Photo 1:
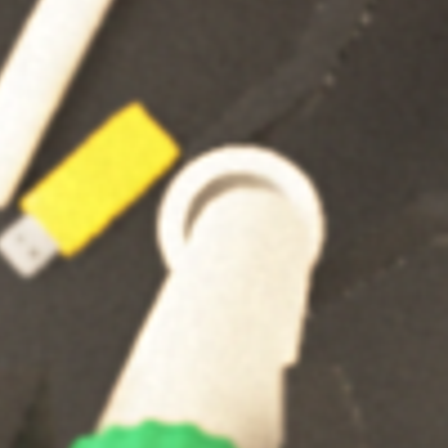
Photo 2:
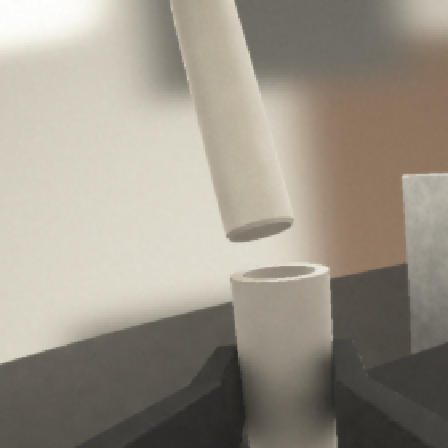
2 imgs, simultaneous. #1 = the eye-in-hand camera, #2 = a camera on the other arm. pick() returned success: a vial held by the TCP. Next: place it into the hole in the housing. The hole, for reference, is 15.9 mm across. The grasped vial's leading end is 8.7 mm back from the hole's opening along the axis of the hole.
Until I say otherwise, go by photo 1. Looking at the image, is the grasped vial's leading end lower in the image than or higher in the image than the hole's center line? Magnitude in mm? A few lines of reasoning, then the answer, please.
Tip at (252,245), hole at (241,227)
Gap along the axis ≈ 8.7 mm
Pushed straight in, it lands at (251,251)
Its miss has a component of 23.6 px toward the bottom of the picture
Scale that way ≈ 7.41 px/mm
Offset = 23.6 / 7.41 = 3.2 mm
So: 3.2 mm lower
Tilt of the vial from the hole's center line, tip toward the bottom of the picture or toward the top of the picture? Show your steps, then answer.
Tip at (252,245)
50 mm back along its center line: (214,368)
If it were straight, that would be at (264,200)
The difference has a component of 166.5 px toward the bottom of the picture
At about 10.29 px/mm, that's 166.5 / 10.29 = 16.2 mm
Its rear end leans asin(16.2 / 50) = 19° that way, so its tip points toward the top of the picture
So: Up
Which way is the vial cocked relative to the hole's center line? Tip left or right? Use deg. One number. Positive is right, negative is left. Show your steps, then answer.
Tip at (252,245)
50 mm back along its center line: (214,368)
If it were straight, that would be at (264,200)
The difference has a component of 49.9 px left
At about 10.35 px/mm, that's 49.9 / 10.35 = 4.8 mm
Its rear end leans asin(4.8 / 50) = 6° that way, so its tip points right
So: 6
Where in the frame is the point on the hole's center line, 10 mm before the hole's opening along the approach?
(242,219)
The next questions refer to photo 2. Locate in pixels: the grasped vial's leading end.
(261,232)
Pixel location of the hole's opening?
(279,271)
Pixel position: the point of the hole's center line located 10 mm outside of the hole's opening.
(275,226)
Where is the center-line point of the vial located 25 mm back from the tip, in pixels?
(234,129)
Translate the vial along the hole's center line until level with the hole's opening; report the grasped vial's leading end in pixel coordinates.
(264,272)
